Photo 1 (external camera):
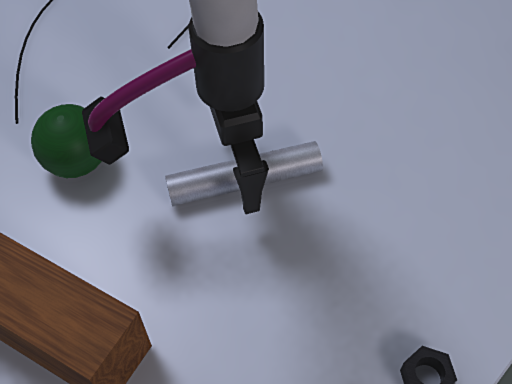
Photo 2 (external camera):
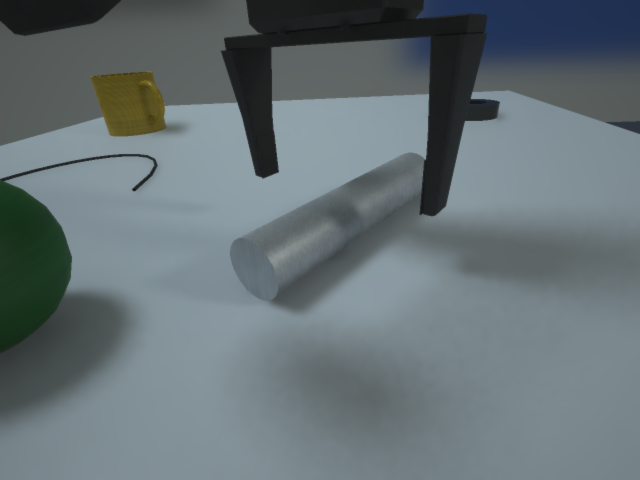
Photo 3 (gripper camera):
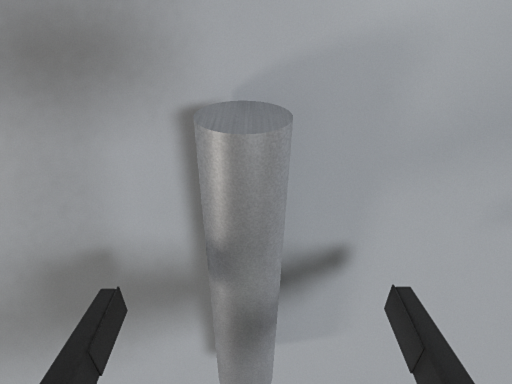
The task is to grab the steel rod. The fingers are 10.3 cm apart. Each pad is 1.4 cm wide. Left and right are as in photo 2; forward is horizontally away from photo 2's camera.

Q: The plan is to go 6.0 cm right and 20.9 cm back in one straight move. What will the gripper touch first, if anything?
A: The steel rod
